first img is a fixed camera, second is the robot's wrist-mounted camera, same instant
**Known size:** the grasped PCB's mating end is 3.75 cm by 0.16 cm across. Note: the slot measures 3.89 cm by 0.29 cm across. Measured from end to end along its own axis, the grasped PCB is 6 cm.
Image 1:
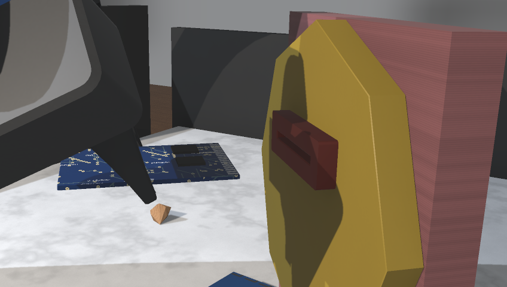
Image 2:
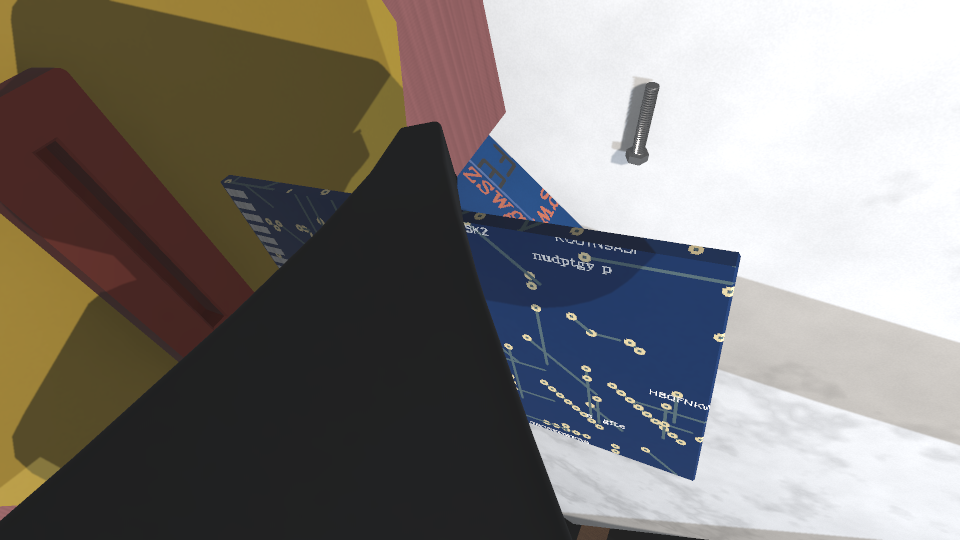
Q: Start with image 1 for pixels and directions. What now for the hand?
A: Turn the grasped PCB 2.6 deg counterclockwise, as seen from its back end. Shift the grasped PCB 3.8 mm up in the image and 8.0 mm towards the camera. Then push it straight in.
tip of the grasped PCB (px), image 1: [228, 159]
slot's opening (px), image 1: [292, 146]
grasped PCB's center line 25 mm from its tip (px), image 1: [161, 163]
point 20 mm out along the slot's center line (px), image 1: [239, 148]
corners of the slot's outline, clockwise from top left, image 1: [276, 130], [310, 156], [309, 165], [276, 137]
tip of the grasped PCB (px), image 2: [290, 278]
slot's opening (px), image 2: [148, 249]
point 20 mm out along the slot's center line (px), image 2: [227, 273]
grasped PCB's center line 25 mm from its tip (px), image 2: [422, 315]
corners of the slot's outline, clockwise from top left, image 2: [36, 153], [56, 140], [225, 316], [214, 328]
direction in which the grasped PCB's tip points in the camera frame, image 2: [-0.87, -0.18, 0.46]
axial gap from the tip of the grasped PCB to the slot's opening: 22.8 mm
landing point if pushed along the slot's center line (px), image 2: [201, 253]
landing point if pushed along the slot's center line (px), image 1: [285, 156]
